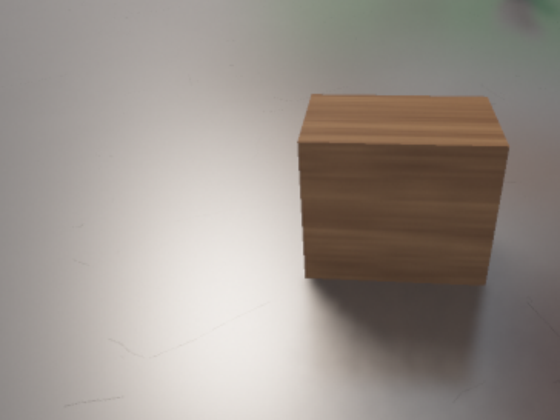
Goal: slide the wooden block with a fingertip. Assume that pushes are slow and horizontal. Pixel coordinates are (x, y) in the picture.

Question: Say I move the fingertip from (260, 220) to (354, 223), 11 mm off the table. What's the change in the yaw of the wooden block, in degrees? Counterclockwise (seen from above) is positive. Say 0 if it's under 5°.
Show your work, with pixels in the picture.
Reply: In the picture, it goes mostly right.
The center of mass is at (396, 187). Projected to the push's height, it's at (394, 224).
The push's line passes through the center of mass.
Pushing right, through the center of mass, slides it with almost no turn.
Answer: 0
